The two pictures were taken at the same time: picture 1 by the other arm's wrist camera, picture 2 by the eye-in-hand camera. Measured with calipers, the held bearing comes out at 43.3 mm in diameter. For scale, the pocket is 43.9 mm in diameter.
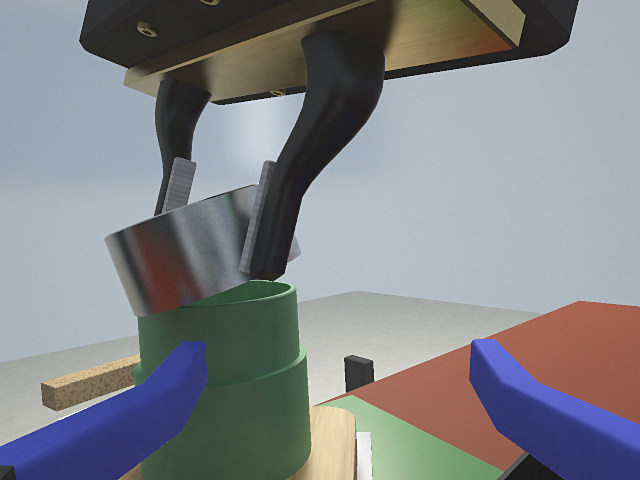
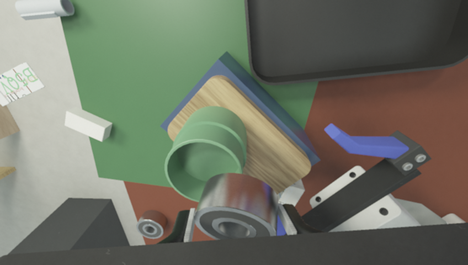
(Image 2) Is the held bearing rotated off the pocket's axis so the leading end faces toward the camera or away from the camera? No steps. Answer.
Toward
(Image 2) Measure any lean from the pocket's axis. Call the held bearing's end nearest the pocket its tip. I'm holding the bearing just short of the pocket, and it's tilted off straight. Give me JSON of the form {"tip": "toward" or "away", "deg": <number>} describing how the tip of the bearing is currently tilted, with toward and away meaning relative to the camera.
{"tip": "toward", "deg": 15.7}
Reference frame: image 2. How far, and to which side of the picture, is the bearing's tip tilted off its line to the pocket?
5.6° to the right
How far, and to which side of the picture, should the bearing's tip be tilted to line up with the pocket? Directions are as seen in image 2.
5.6° to the left
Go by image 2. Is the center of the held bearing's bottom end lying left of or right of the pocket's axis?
Right
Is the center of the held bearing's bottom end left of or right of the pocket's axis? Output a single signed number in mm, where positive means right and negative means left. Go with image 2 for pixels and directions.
+23.7
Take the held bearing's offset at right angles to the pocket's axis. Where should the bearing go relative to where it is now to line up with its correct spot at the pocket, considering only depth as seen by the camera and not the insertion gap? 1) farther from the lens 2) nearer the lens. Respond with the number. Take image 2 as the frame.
2
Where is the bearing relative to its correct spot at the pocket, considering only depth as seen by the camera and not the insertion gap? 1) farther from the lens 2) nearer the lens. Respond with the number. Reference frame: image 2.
1
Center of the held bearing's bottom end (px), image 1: x=220, y=280
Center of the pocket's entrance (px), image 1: x=219, y=291
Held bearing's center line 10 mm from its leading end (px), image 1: x=206, y=243
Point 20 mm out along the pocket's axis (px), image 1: x=214, y=226
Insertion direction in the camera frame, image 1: [0.05, 1.00, 0.05]
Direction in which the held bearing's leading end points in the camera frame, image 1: [0.33, 0.94, 0.09]
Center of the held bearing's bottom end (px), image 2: x=240, y=196
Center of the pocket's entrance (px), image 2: x=203, y=174
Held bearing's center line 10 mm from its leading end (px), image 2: x=237, y=212
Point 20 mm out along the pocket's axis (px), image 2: x=195, y=198
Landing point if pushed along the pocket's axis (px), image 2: x=240, y=189
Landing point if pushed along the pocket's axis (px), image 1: x=222, y=305
